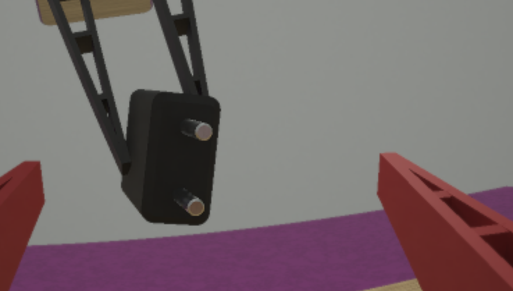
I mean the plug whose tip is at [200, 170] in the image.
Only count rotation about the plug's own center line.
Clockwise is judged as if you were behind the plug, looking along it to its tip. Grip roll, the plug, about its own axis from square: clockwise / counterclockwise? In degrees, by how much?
Counterclockwise, 17°
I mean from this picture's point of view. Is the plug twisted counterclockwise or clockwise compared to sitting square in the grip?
Clockwise
